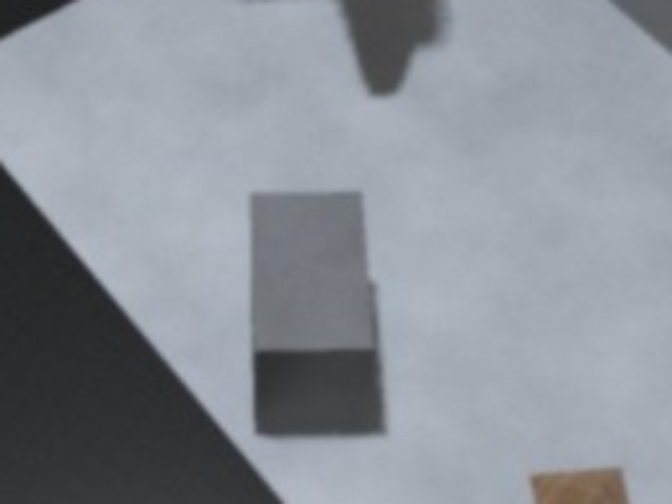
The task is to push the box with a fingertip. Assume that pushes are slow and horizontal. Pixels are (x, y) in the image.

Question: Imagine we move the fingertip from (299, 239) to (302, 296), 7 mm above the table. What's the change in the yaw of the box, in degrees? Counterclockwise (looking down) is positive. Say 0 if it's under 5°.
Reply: 0
